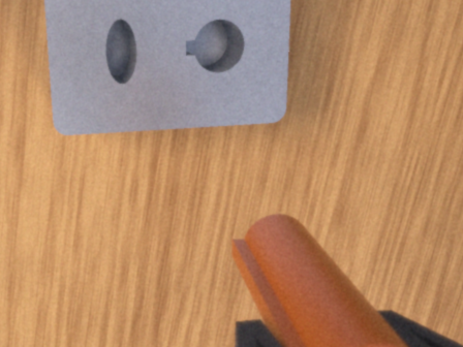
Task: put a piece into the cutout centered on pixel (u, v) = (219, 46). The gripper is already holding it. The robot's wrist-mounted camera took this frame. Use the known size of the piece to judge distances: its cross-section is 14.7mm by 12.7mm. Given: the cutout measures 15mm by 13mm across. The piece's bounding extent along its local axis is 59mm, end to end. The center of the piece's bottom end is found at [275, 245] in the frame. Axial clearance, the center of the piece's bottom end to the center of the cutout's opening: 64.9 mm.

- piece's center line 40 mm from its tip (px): [332, 329]
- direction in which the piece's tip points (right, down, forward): [0.01, -0.37, 0.93]
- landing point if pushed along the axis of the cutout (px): [212, 172]
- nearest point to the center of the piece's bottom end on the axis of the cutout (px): [290, 69]
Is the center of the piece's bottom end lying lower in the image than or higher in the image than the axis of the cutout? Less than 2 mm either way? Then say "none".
lower
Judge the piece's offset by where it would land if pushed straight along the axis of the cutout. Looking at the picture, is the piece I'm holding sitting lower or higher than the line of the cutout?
lower
